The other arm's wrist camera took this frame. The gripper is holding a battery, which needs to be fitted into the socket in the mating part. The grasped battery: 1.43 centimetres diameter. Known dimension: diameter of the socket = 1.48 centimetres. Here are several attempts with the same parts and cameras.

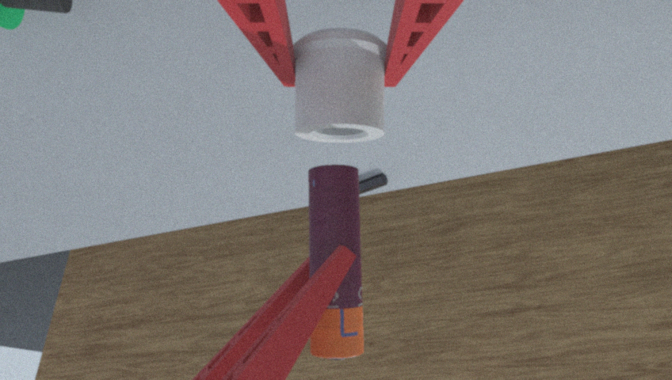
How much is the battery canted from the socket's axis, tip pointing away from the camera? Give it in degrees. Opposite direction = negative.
4
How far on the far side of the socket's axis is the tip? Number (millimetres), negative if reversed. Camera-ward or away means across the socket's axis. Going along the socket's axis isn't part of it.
-3.2
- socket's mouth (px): x=339, y=134
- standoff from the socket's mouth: 10.8 mm

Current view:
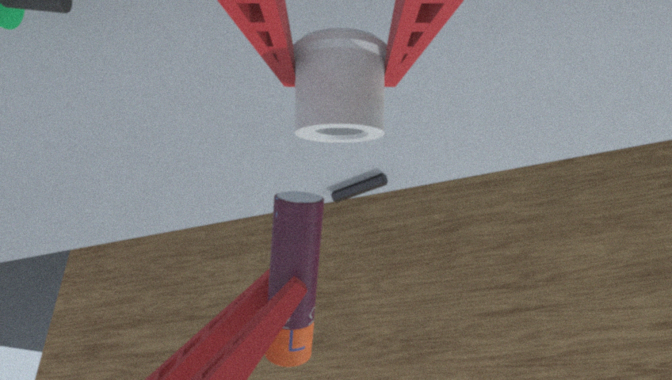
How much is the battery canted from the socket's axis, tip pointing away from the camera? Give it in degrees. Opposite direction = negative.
-17
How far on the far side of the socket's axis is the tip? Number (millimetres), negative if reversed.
-2.1
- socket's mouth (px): x=339, y=134
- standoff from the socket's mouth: 18.6 mm

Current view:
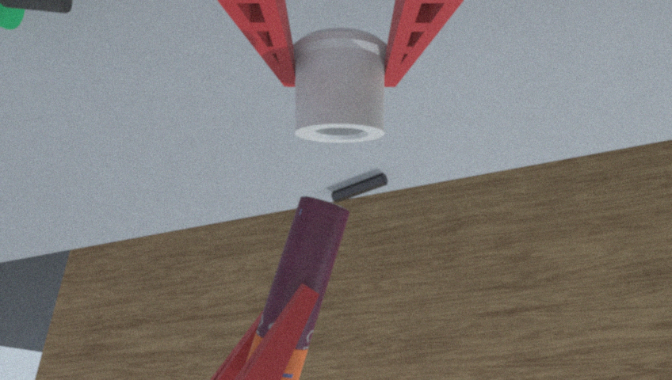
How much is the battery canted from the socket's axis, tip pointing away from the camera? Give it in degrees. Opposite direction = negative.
5
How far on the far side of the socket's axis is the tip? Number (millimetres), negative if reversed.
-5.8
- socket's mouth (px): x=339, y=134
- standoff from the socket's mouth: 20.8 mm

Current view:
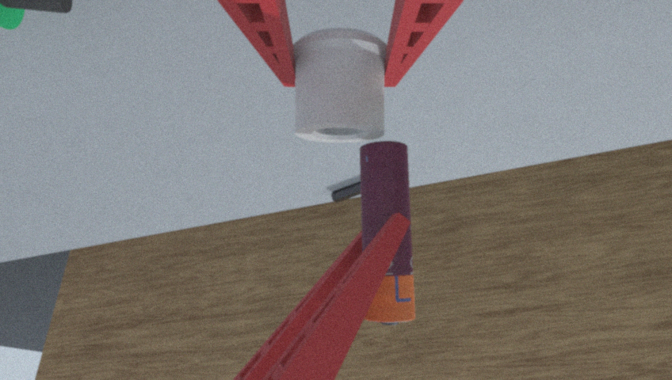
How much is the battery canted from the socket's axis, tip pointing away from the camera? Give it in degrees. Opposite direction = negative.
5
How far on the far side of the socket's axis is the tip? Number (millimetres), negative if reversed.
3.5
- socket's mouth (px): x=339, y=134
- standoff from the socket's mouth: 3.1 mm

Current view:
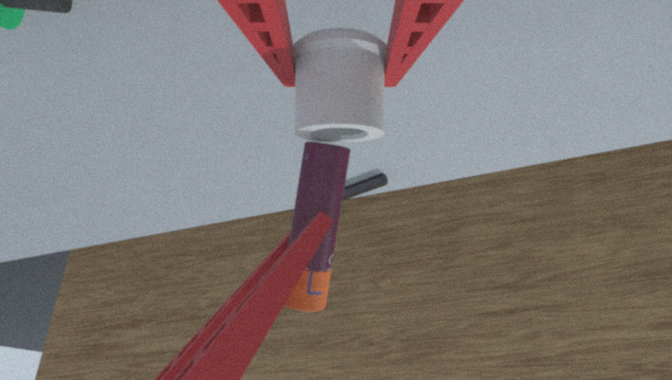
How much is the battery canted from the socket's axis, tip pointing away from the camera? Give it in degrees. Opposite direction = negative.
-6
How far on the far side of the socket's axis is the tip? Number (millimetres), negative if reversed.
6.1
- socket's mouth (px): x=339, y=134
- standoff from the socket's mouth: 2.1 mm

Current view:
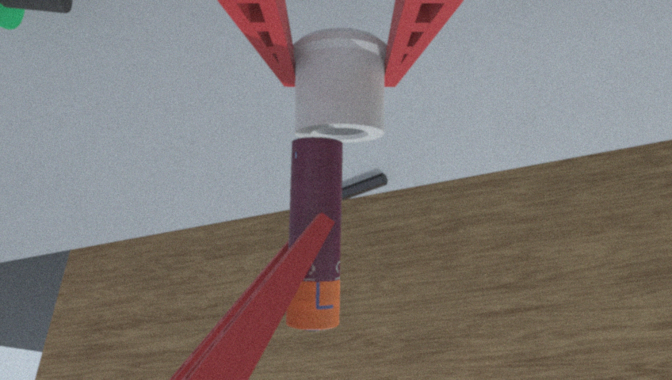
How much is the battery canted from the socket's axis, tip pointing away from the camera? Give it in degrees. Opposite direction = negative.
0
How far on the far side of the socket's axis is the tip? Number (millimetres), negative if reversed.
-5.7
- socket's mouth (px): x=339, y=134
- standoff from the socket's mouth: 3.4 mm

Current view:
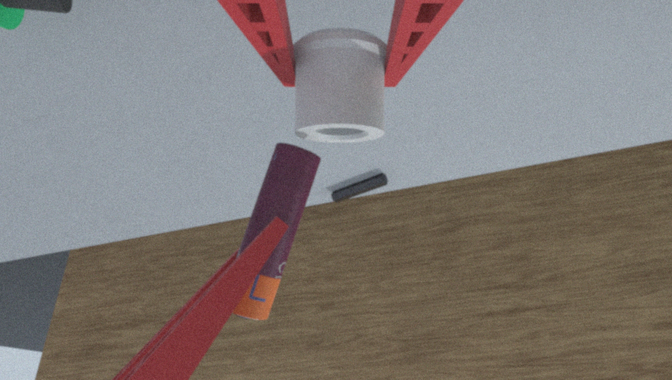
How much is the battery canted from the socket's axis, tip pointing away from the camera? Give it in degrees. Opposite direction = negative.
2
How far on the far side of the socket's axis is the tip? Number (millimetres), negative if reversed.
4.9
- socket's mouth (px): x=339, y=134
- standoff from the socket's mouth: 4.3 mm

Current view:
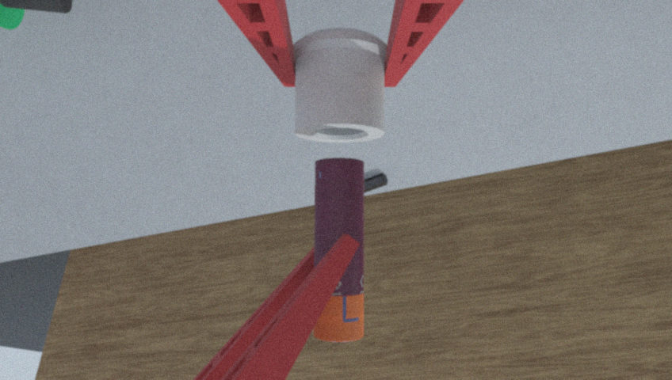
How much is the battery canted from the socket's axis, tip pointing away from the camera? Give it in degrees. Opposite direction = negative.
0
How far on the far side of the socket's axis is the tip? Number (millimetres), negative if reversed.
0.0
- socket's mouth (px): x=339, y=134
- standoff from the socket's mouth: 7.9 mm
